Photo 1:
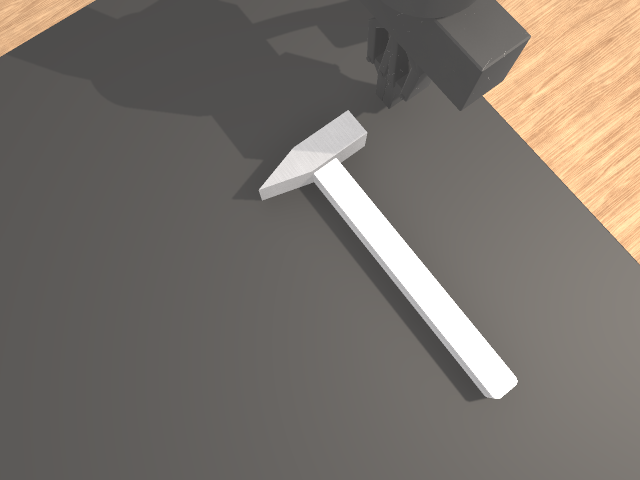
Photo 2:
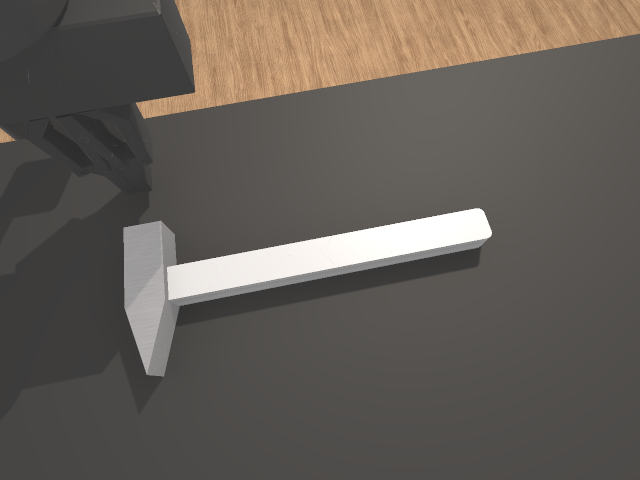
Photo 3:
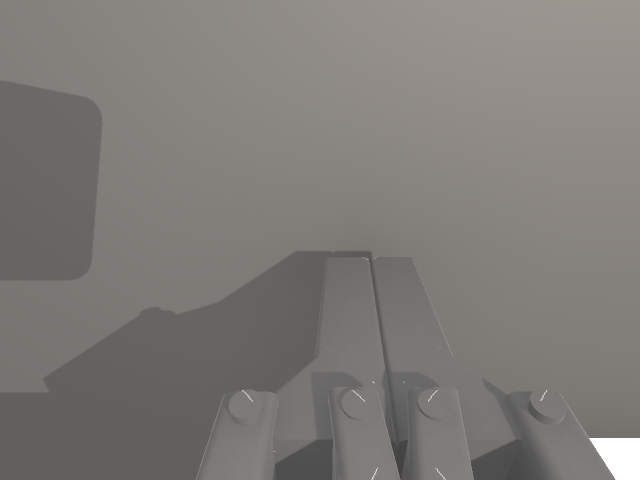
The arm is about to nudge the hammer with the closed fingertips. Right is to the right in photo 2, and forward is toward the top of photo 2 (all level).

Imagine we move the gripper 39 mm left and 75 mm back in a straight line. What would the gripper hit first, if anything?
Nothing
